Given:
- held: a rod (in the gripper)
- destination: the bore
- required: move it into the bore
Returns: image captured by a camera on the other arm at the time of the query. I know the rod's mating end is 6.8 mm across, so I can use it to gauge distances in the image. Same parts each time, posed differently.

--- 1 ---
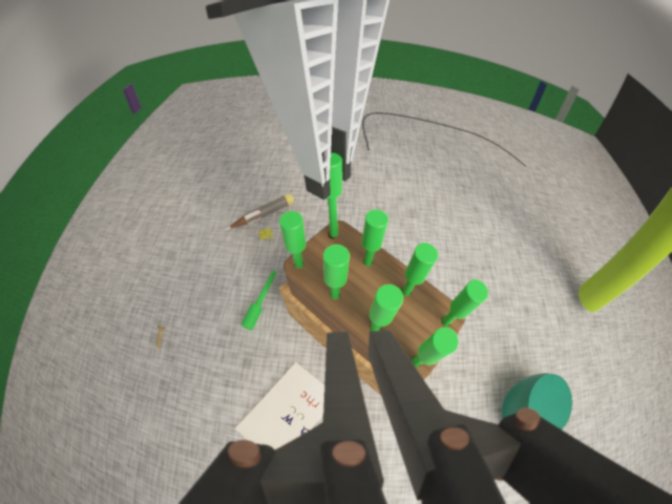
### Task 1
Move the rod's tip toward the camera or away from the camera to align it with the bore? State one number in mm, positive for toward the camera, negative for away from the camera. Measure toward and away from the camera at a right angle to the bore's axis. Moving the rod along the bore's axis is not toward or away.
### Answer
-1
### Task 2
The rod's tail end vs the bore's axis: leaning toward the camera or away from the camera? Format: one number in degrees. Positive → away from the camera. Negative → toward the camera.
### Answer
+1

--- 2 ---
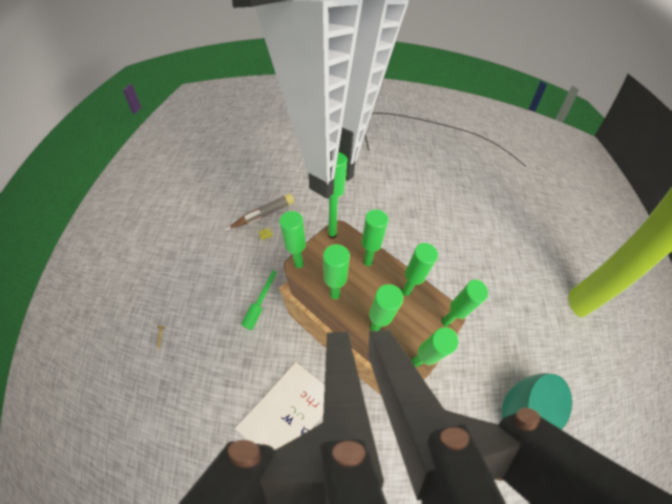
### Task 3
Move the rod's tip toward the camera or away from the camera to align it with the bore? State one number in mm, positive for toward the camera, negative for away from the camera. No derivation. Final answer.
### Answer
0
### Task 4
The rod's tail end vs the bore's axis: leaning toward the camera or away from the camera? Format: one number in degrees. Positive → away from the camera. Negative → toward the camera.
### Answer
+1

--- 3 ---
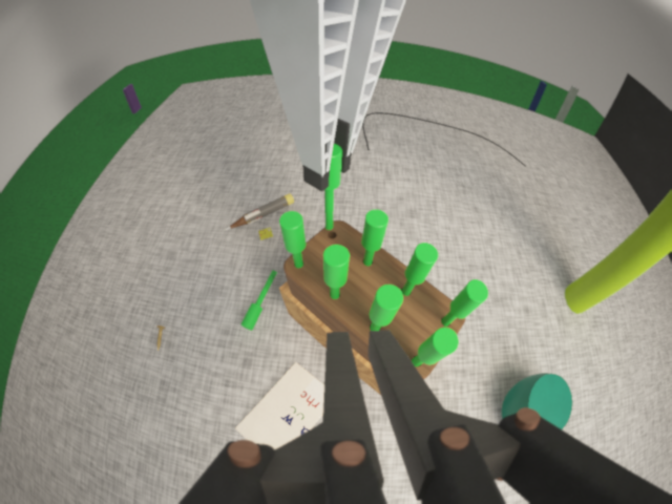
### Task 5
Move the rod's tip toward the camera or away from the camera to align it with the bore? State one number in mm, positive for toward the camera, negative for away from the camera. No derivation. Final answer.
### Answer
+1
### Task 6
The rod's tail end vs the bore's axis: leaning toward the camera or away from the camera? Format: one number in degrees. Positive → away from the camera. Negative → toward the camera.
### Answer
0
